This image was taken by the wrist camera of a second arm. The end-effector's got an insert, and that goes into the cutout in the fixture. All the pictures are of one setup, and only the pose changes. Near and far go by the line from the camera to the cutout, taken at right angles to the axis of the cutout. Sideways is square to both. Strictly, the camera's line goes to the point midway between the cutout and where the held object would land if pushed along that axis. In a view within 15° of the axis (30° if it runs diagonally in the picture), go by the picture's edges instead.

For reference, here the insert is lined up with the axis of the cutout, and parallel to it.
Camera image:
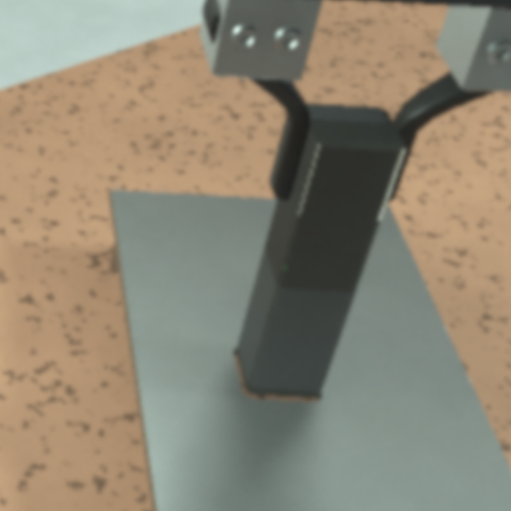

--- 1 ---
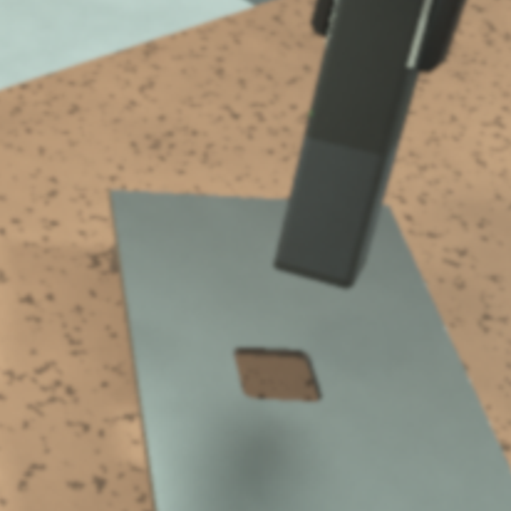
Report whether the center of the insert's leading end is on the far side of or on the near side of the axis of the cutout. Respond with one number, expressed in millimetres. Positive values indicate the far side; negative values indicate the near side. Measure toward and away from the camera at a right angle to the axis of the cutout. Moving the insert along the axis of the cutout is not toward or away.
4.5
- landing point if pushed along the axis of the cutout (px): (288, 364)

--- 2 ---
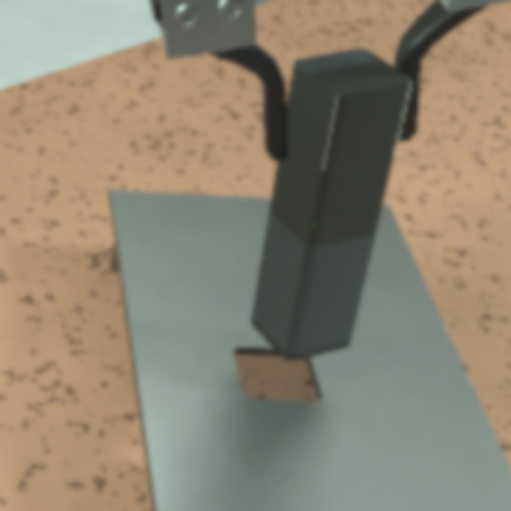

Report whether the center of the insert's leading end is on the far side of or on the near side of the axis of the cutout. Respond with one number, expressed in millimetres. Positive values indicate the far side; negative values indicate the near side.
4.8
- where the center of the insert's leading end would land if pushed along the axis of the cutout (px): (289, 364)

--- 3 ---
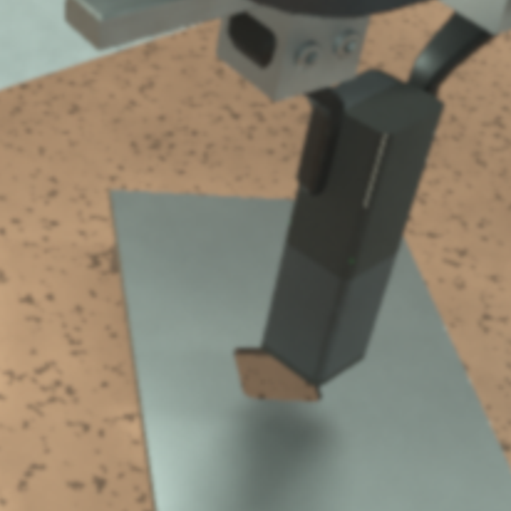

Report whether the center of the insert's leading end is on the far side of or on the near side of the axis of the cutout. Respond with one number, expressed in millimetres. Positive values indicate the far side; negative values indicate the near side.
-3.3
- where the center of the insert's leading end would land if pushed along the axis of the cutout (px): (299, 389)

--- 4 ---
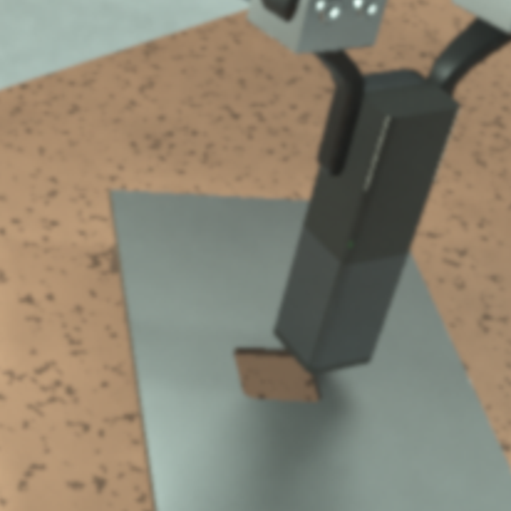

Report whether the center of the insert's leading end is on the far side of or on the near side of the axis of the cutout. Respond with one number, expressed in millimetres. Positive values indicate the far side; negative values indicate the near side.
6.1
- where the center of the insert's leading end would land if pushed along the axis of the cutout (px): (314, 368)

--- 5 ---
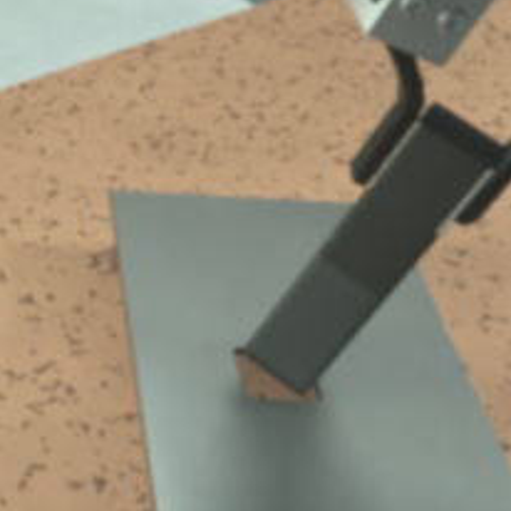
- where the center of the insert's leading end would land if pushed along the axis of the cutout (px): (278, 373)

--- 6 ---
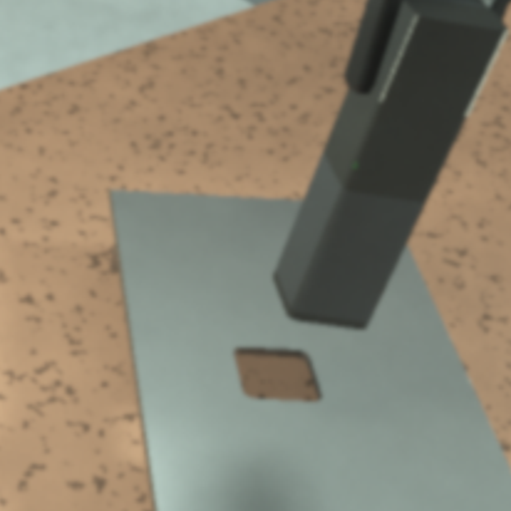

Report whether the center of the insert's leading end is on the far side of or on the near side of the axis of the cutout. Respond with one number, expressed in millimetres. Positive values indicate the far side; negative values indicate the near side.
-10.9
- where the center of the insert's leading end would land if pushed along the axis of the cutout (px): (284, 407)

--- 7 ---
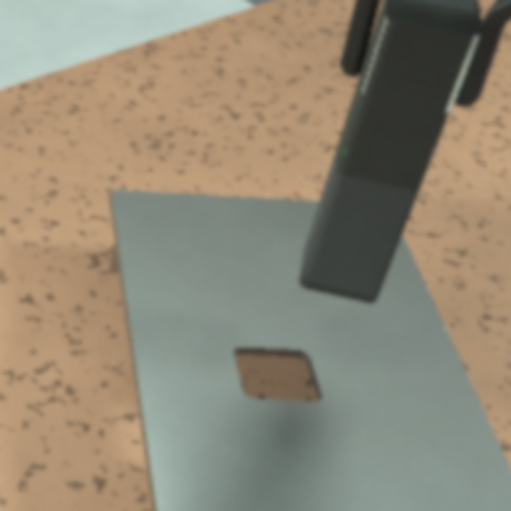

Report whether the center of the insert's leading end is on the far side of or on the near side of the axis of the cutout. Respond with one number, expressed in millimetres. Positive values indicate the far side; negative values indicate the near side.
13.2
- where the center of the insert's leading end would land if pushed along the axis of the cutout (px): (314, 349)
